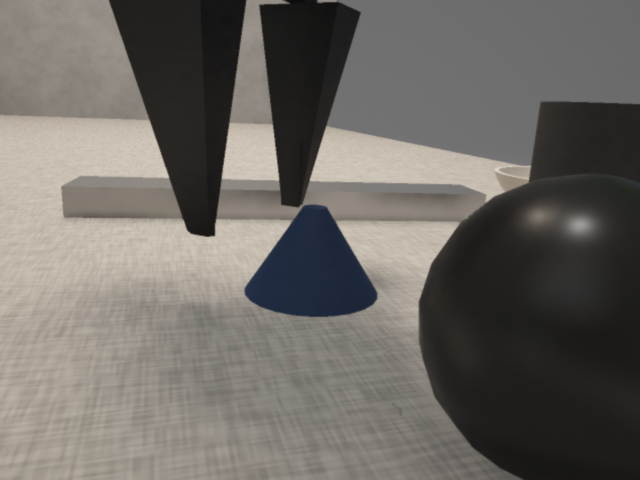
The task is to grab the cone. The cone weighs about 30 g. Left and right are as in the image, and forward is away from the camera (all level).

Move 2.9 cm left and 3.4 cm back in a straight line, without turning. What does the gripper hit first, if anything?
Nothing
